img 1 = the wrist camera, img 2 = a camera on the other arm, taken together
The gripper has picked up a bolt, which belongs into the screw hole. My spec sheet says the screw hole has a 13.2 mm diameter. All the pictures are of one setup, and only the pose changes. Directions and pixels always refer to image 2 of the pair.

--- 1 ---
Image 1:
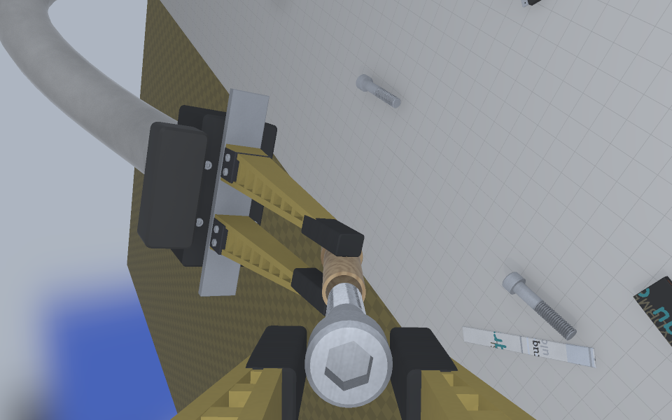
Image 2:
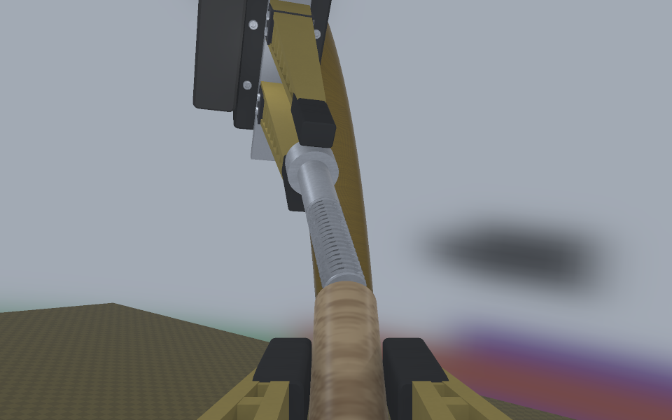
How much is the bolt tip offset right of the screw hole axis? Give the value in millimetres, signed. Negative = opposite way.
0
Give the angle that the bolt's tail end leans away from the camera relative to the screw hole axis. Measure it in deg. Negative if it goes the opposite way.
-3
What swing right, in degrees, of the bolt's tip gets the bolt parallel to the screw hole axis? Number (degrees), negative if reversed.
-10
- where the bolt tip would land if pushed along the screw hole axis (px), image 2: (345, 305)

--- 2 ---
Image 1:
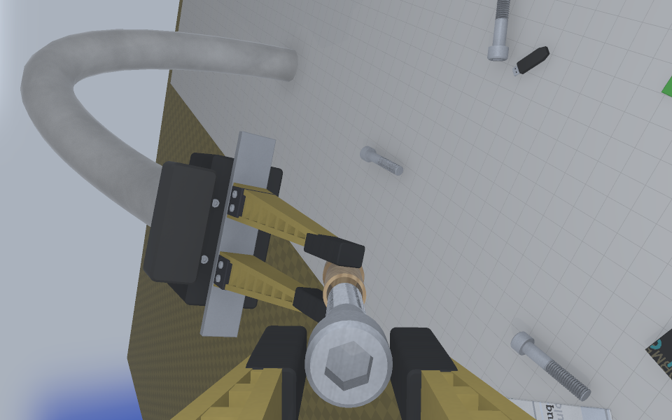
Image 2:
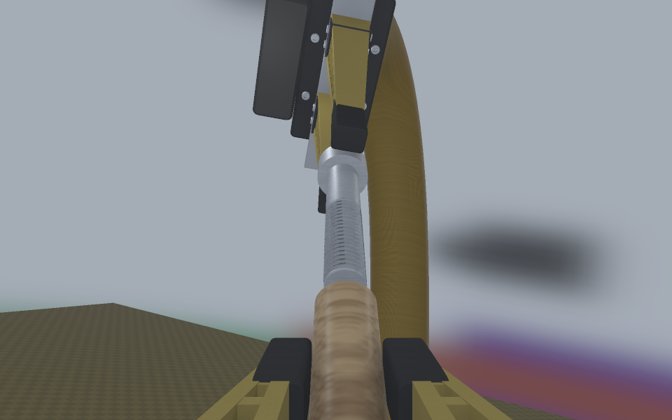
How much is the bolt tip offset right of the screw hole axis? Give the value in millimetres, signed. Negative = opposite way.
0
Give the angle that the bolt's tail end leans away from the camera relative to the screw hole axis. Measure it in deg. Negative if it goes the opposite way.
0
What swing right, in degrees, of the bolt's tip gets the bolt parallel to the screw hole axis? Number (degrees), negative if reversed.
0
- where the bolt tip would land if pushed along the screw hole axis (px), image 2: (345, 305)

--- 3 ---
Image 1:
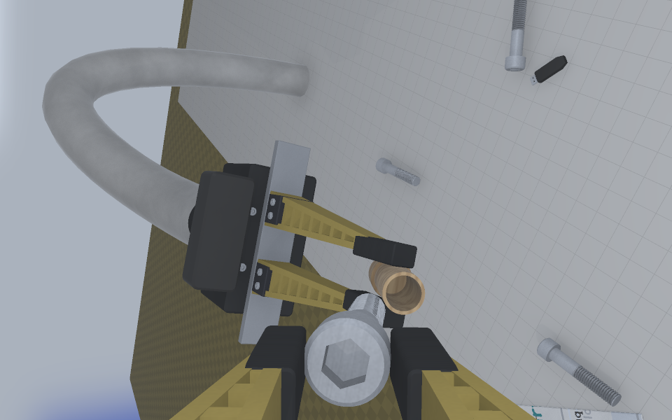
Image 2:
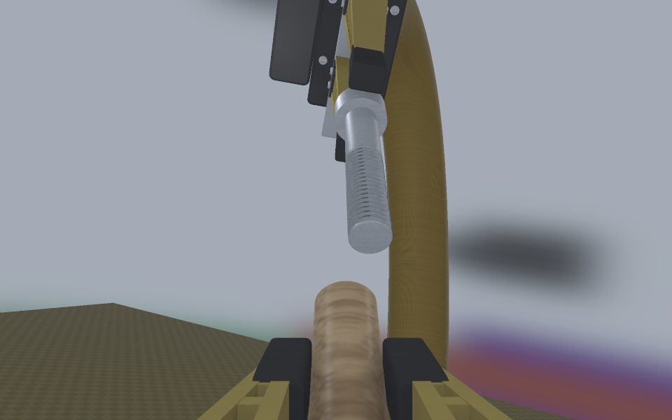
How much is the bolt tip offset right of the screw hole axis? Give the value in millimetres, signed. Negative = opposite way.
7
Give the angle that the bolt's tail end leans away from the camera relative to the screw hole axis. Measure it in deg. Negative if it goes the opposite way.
-7
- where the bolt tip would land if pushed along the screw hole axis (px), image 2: (373, 265)

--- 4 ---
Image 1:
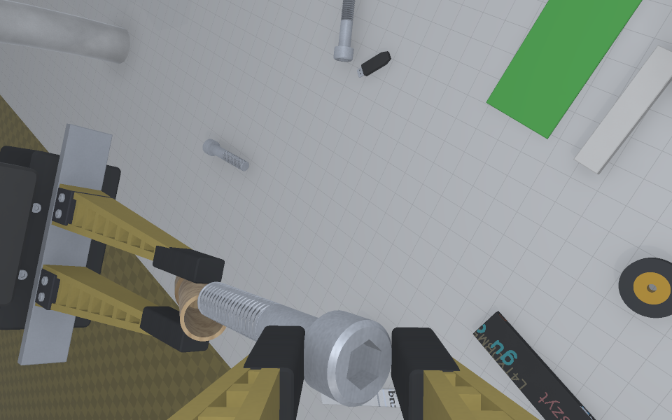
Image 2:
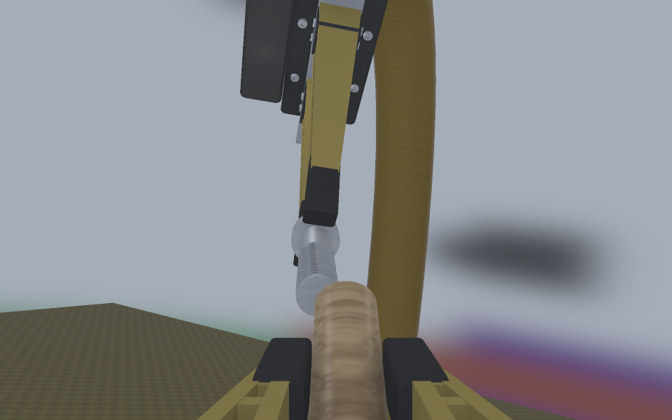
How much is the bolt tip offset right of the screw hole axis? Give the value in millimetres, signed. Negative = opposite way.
-7
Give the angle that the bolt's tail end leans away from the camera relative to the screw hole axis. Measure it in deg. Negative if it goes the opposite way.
21
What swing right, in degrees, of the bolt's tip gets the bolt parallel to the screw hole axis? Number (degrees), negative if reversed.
-3
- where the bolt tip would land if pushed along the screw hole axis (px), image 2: (317, 308)
